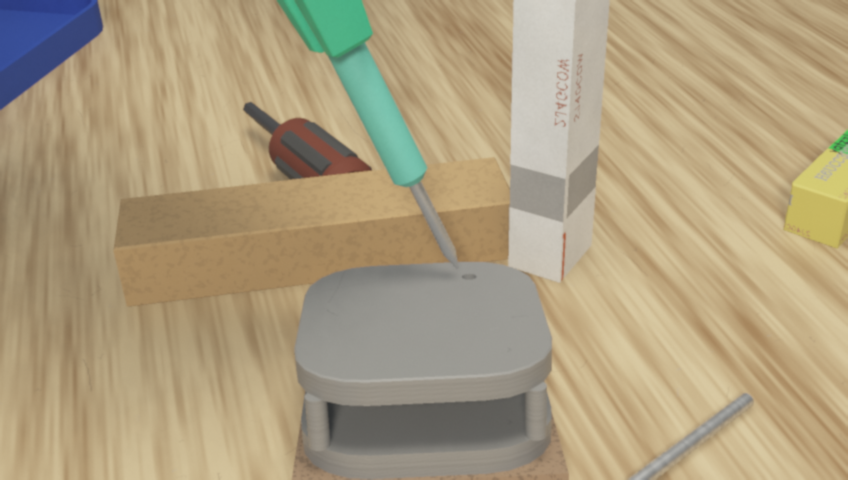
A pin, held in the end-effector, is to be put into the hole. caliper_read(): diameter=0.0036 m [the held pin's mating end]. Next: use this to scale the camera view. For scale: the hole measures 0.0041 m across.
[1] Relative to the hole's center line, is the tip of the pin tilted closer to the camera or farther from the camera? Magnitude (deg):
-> 4° farther
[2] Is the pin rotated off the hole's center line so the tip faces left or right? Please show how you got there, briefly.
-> Tip at (457, 268)
50 mm back along its center line: (376, 108)
If it were straight, that would be at (452, 88)
The difference has a component of 76.4 px left
At about 3.92 px/mm, that's 76.4 / 3.92 = 19.5 mm
Its rear end leans asin(19.5 / 50) = 23° that way, so its tip points right
Answer: Right
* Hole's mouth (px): (469, 276)
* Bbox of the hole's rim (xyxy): [461, 273, 476, 279]
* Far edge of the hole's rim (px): (469, 273)
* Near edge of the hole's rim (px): (469, 279)
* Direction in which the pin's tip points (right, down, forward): [0.42, 0.82, 0.38]
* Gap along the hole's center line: 2.7 mm
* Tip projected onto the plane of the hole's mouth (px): (457, 277)
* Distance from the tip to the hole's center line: 3.1 mm
